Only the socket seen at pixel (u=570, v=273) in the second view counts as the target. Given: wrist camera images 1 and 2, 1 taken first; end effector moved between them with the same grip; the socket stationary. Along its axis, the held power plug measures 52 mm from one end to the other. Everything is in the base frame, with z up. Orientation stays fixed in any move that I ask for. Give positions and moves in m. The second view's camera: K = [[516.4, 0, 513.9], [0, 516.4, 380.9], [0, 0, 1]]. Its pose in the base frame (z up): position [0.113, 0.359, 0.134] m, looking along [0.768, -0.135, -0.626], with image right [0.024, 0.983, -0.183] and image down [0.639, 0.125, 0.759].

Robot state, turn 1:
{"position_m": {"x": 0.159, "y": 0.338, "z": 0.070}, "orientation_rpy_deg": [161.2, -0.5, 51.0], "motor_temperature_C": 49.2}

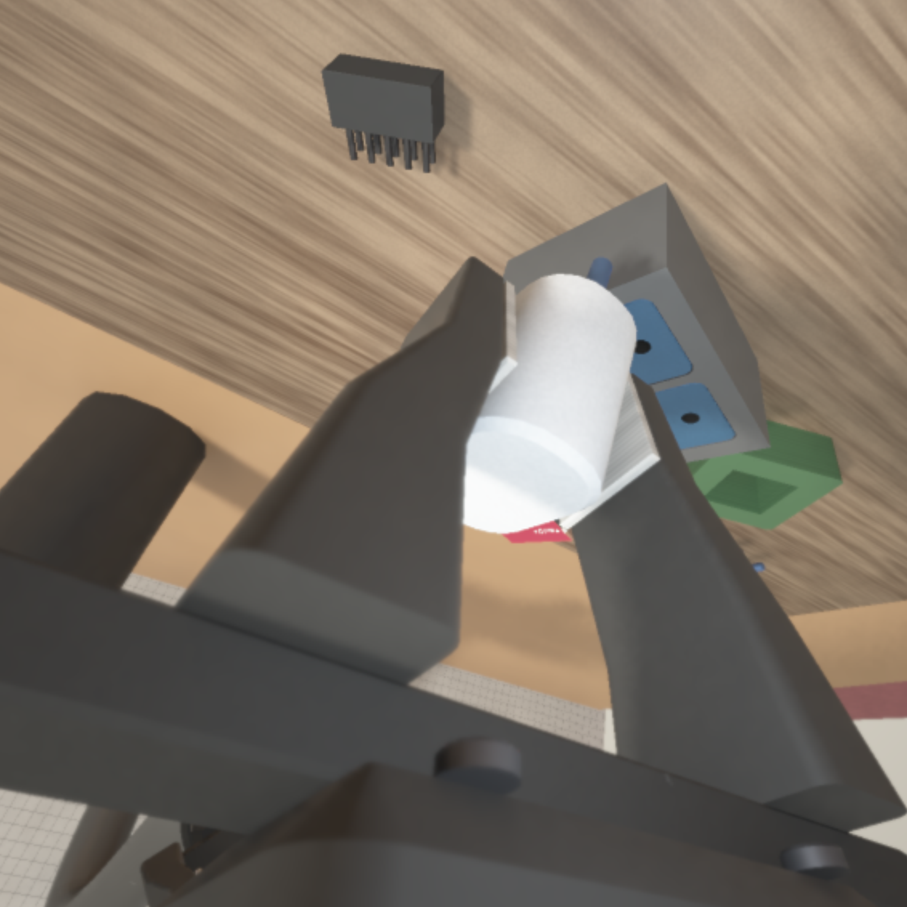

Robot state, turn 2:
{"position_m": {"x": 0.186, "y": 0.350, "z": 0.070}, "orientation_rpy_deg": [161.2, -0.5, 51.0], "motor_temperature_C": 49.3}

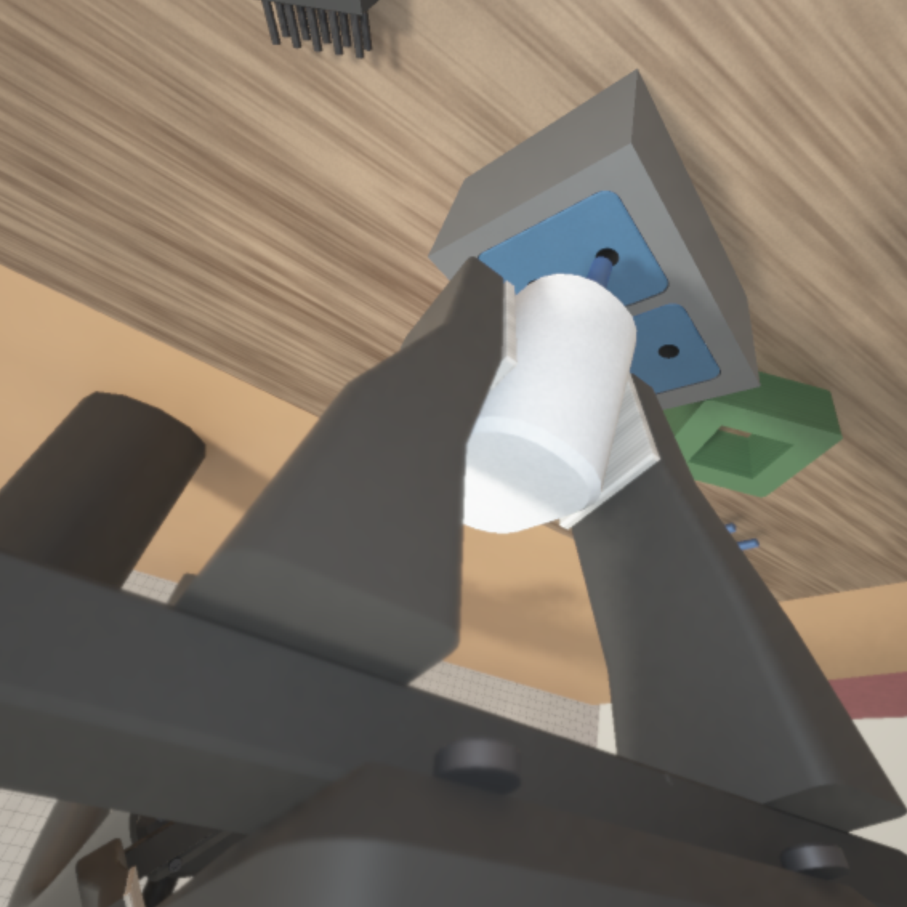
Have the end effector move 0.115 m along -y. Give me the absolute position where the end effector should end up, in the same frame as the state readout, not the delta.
{"x": 0.186, "y": 0.235, "z": 0.070}
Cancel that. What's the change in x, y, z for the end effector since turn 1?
{"x": 0.027, "y": 0.012, "z": 0.000}
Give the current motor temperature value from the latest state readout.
49.3 C
